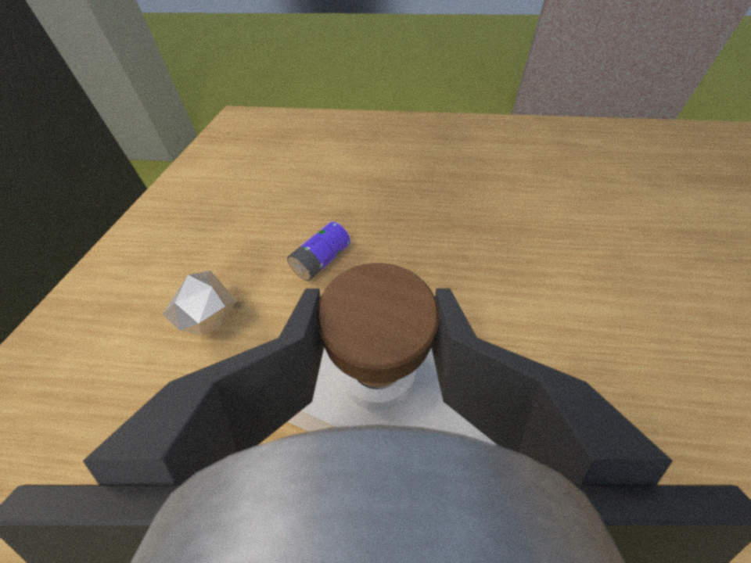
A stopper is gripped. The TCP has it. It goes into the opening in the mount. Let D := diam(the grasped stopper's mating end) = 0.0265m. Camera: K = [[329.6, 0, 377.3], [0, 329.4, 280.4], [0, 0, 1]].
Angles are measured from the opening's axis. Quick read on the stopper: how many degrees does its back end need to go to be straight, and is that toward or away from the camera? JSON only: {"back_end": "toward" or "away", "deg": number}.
{"back_end": "away", "deg": 5}
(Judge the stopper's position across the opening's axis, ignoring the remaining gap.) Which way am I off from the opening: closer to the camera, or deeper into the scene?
Closer to the camera.
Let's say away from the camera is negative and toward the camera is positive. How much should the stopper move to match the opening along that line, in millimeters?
-14.2 mm
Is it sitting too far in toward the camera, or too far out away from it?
Too far in toward the camera
